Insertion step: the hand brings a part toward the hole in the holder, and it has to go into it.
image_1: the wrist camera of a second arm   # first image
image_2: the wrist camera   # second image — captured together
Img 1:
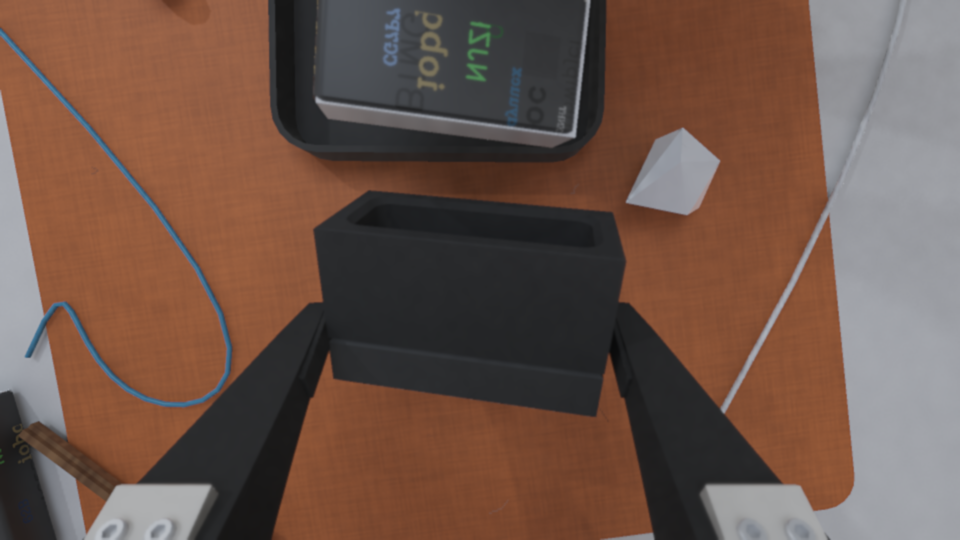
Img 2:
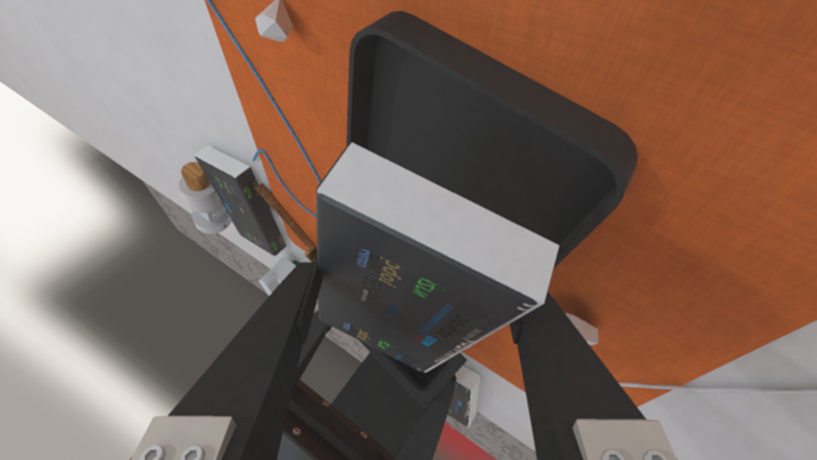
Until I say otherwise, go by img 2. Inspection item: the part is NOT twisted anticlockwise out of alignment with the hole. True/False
False

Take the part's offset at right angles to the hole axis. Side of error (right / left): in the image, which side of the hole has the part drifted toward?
Left

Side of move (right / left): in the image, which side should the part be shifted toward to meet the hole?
Right

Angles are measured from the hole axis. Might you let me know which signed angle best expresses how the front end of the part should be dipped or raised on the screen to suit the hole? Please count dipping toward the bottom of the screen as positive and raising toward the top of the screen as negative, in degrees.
-15°

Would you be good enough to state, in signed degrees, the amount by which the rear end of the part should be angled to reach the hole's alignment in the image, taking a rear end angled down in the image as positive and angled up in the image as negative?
+15°

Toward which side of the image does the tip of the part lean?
Left

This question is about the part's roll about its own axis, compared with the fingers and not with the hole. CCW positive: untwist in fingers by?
+23°

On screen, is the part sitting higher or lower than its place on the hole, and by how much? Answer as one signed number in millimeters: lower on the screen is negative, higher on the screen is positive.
+3.3 mm

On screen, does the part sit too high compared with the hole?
Yes
